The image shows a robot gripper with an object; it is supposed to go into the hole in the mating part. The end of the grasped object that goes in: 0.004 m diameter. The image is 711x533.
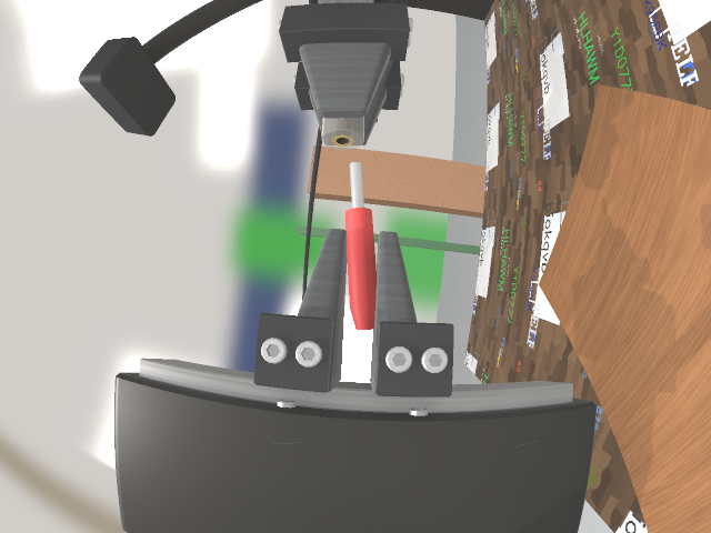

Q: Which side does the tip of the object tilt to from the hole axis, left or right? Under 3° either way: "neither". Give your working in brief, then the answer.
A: Tip at (355, 163)
50 mm back along its center line: (364, 311)
If it were straight, that would be at (352, 311)
The difference has a component of 12.2 px right
At about 3.25 px/mm, that's 12.2 / 3.25 = 3.8 mm
Its back end leans asin(3.8 / 50) = 4° that way, so its tip points left
Answer: left
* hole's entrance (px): (342, 140)
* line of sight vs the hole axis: 59°
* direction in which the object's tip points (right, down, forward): [-0.06, -0.98, 0.19]
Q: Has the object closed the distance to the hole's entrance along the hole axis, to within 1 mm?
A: no
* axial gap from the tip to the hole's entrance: 9.3 mm
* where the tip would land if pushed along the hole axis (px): (355, 140)
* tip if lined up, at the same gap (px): (341, 163)
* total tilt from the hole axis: 4°
